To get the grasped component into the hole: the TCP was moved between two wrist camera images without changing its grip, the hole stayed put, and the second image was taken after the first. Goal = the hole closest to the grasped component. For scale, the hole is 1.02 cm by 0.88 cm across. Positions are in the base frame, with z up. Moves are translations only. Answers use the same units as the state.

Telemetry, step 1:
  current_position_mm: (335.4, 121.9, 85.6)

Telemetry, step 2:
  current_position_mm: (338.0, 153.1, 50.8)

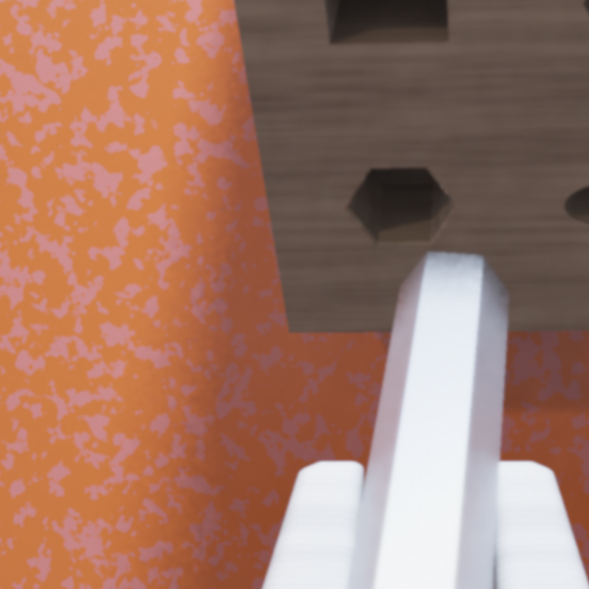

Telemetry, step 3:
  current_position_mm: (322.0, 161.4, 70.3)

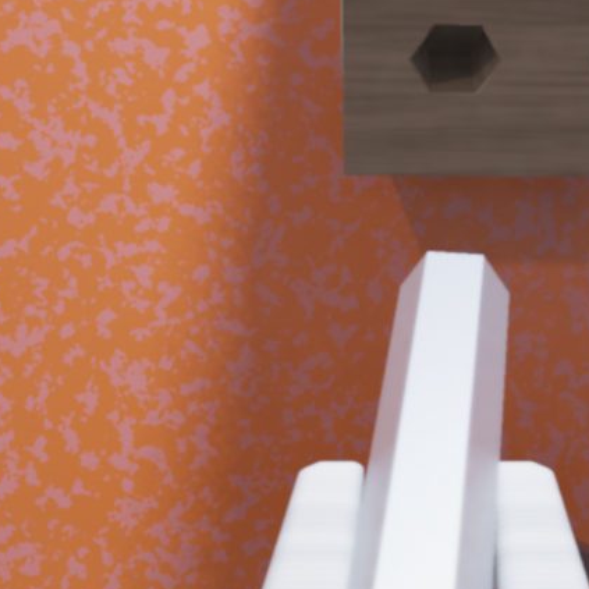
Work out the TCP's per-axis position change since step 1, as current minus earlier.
(-13.4, 39.5, -15.3)

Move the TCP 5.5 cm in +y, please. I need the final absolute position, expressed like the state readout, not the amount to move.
(322.0, 216.4, 70.3)
